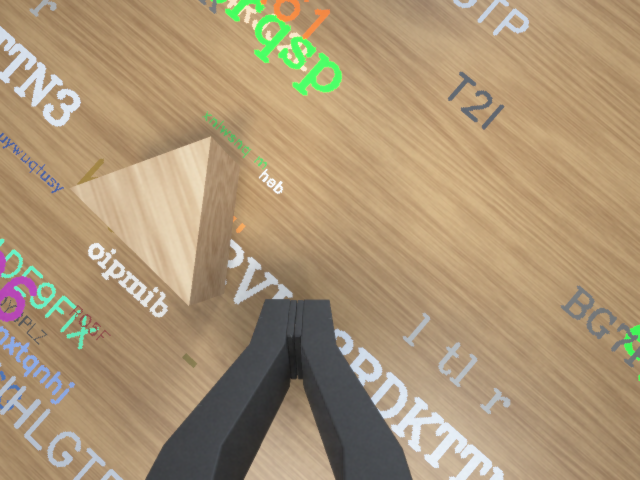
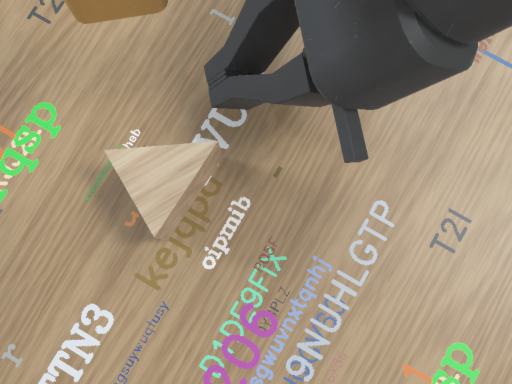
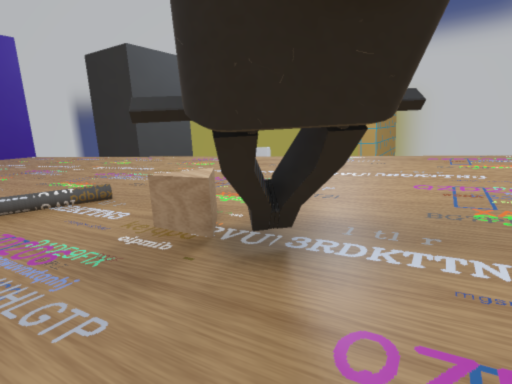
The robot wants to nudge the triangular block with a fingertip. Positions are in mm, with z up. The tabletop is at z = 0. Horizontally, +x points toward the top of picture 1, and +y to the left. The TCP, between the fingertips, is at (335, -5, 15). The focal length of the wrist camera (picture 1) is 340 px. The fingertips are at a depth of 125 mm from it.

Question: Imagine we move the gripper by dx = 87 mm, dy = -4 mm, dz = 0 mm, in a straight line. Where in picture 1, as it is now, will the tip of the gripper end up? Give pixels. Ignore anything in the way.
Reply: (310, 92)

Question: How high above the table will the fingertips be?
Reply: 15 mm

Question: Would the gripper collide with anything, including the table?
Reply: No.

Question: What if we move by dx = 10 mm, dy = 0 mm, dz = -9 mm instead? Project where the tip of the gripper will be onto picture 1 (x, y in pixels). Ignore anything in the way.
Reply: (300, 292)

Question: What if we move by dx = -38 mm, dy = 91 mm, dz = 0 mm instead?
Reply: (49, 425)

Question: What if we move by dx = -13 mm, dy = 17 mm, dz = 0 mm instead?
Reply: (253, 358)
